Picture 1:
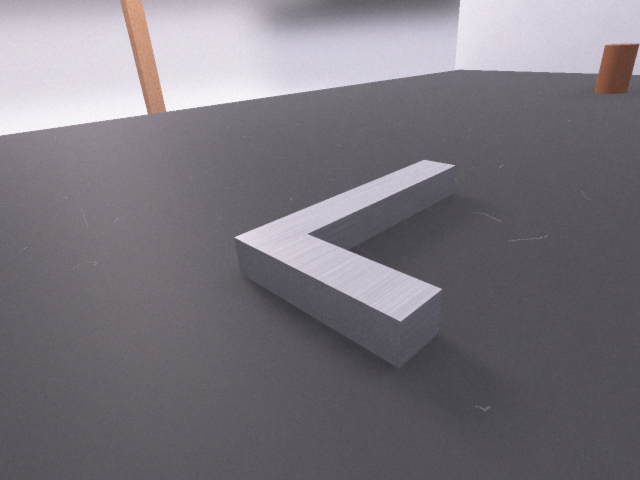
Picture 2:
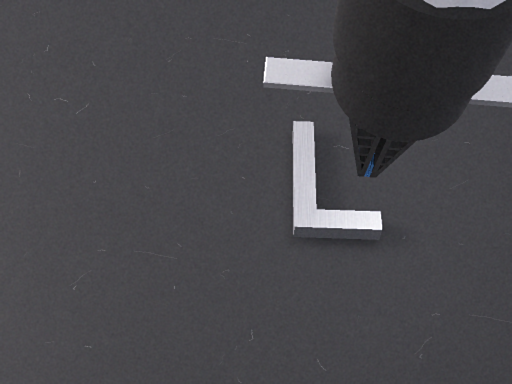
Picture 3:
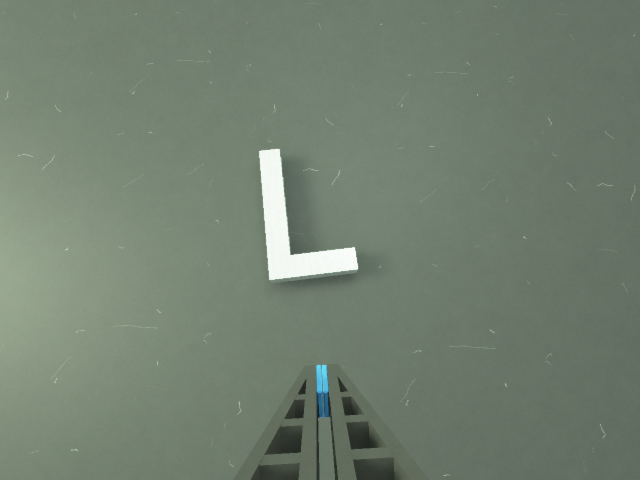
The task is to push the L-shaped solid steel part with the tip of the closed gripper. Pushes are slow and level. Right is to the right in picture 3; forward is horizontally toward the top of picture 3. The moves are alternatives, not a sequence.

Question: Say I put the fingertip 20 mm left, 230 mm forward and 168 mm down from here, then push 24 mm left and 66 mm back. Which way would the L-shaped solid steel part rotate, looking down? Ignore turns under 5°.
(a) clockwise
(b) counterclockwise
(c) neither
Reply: b

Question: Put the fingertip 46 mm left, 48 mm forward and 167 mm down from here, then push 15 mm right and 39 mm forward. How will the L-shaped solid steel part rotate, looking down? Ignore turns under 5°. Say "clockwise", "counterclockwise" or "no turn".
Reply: no turn

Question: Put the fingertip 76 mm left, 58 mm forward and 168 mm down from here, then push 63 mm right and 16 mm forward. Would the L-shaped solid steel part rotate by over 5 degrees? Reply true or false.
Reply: true
